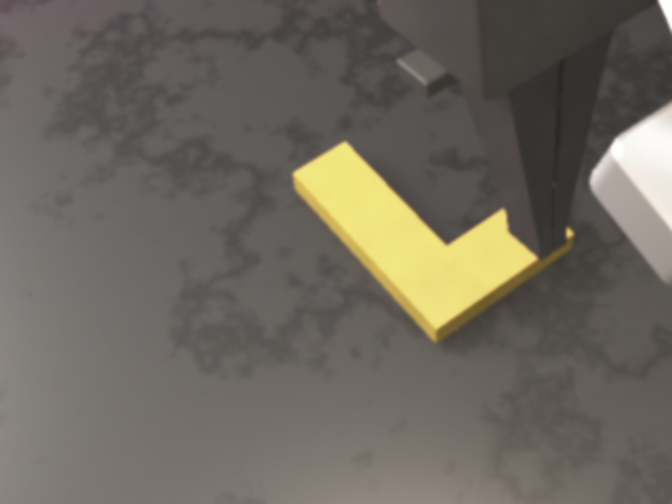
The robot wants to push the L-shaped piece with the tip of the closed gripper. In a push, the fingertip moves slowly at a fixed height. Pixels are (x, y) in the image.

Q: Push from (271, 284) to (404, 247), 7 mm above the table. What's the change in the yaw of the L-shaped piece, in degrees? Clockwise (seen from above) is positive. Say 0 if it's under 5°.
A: 0

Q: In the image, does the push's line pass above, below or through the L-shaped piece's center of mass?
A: Through it

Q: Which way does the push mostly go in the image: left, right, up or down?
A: right
